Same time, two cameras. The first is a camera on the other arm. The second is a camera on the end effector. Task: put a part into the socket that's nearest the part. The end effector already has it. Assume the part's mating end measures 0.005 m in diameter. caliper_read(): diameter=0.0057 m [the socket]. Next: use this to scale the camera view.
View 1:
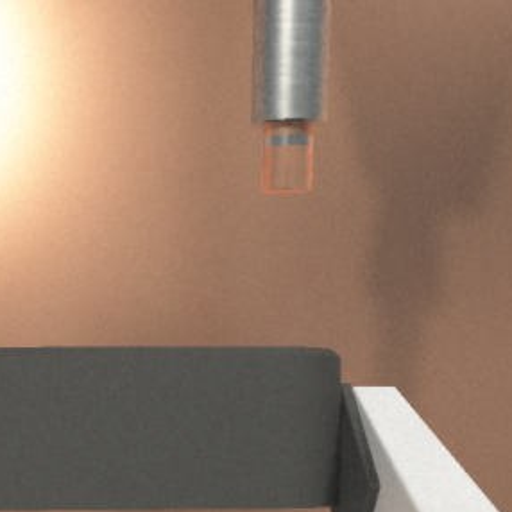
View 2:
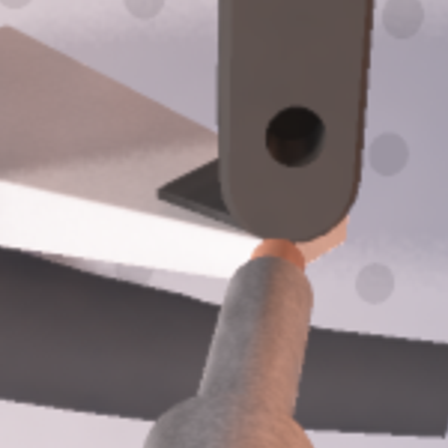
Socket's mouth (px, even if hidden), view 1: x=236, y=352
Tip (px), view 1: x=286, y=191
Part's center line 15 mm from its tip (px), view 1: x=291, y=28
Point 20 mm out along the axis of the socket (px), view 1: x=237, y=154
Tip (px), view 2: x=277, y=264
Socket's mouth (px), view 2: x=295, y=137
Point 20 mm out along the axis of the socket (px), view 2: x=308, y=234
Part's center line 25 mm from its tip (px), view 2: x=244, y=412
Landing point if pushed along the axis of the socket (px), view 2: x=269, y=187
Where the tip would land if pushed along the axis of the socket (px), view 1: x=284, y=350
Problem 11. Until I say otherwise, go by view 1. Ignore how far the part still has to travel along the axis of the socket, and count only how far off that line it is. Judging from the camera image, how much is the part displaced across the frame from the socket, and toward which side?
5 mm toward the right
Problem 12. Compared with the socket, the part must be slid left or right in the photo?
Left
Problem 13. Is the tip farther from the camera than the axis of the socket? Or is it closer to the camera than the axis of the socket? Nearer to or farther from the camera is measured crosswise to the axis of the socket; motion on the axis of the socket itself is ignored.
Closer
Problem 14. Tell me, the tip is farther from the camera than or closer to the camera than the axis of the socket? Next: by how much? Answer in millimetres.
Closer, 2 mm
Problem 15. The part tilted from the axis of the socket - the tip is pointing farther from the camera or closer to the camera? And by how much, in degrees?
Farther, 8°
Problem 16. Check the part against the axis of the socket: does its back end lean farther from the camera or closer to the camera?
Closer
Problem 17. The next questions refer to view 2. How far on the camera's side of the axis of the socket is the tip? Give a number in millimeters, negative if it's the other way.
-4
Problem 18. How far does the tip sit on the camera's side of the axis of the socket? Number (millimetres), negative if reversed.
-4
